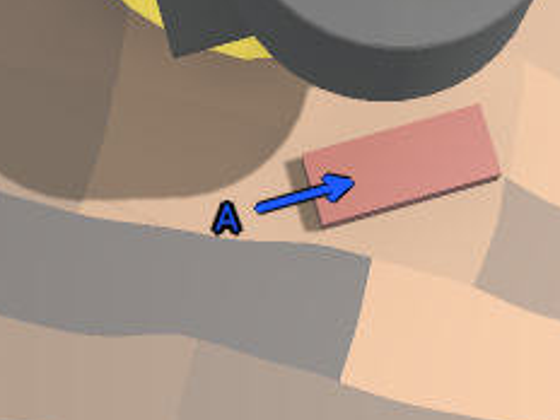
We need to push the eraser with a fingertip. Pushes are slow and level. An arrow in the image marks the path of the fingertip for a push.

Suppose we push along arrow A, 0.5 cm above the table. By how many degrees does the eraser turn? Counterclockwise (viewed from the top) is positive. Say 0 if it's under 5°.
0
